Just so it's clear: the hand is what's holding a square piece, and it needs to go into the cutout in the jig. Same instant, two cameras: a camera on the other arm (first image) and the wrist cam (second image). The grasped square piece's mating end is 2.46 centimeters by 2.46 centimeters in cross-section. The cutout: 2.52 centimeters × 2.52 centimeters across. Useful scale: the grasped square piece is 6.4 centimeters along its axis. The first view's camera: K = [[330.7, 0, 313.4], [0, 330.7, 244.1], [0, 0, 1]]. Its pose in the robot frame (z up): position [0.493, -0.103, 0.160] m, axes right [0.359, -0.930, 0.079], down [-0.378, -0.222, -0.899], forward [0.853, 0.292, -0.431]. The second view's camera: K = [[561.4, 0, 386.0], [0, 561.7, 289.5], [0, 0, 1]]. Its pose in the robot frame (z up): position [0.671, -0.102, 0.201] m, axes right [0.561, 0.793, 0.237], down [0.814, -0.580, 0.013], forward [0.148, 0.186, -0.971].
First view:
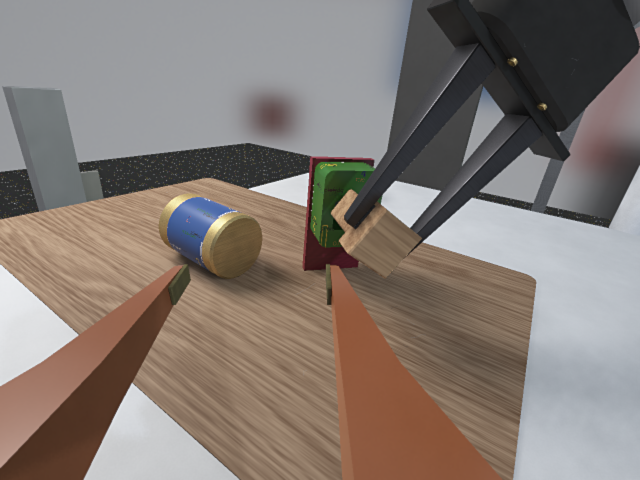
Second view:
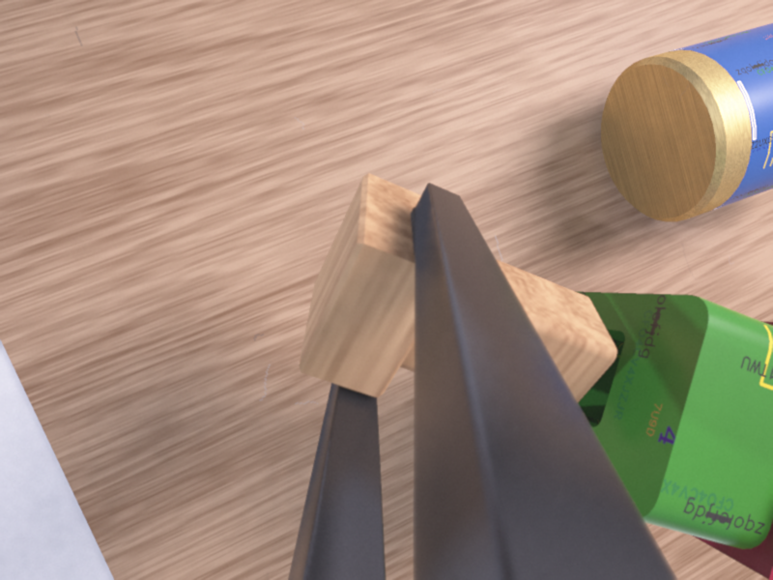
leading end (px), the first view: (351,209)
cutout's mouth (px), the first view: (348,215)
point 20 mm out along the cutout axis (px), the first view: (357,224)
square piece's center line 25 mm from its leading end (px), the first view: (363,222)
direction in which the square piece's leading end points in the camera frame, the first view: [-0.23, -0.44, 0.87]
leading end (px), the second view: (572,357)
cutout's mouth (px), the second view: (583,372)
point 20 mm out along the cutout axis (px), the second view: (519,350)
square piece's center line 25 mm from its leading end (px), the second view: (485,324)
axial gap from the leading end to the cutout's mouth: 10 mm
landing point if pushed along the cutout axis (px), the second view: (605,368)
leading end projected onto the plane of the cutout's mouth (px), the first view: (346,205)
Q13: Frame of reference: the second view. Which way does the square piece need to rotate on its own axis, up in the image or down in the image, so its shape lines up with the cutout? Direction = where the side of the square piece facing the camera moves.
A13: up
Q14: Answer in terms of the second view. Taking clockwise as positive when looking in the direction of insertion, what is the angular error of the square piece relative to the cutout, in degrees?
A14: 35°
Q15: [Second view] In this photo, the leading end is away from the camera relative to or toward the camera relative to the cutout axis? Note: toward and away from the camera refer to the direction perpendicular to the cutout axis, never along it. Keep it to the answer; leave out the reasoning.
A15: toward
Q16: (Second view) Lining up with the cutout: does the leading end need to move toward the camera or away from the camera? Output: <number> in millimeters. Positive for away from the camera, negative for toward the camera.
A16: 8
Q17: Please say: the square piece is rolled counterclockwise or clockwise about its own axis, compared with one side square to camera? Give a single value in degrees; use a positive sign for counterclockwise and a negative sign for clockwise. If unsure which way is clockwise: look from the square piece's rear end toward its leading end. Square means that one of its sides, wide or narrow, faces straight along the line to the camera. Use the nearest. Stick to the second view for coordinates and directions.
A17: -31
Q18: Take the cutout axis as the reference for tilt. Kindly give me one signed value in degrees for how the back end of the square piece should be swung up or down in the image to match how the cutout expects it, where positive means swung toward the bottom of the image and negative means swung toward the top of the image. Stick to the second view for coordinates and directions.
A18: +2°
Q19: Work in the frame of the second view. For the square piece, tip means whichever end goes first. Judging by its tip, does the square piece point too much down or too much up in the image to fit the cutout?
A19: down
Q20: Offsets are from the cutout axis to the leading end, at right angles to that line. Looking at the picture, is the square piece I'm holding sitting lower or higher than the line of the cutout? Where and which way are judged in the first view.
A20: higher
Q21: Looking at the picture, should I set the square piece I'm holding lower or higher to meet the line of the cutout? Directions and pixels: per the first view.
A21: lower
